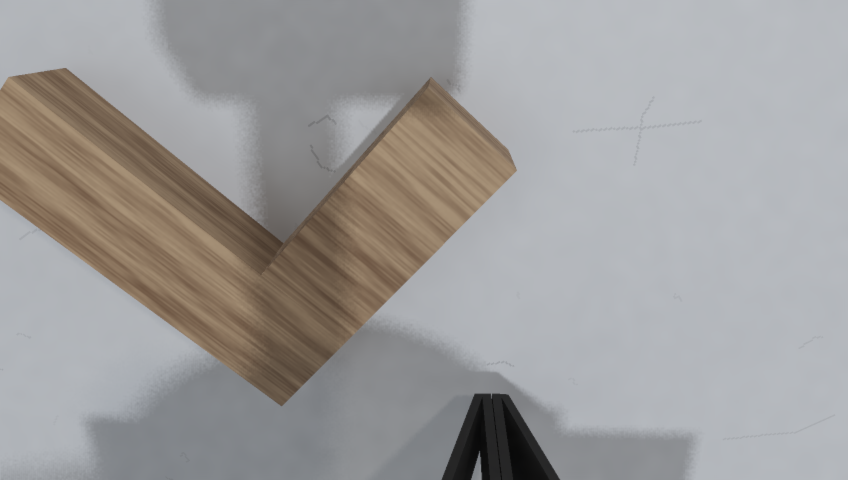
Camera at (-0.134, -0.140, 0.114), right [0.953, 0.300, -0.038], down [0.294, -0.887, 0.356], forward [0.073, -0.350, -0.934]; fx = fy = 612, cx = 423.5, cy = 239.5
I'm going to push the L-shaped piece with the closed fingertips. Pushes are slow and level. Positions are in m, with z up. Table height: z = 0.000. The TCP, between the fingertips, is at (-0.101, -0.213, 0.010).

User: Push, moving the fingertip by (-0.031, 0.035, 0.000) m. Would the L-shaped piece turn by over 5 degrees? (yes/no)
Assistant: yes
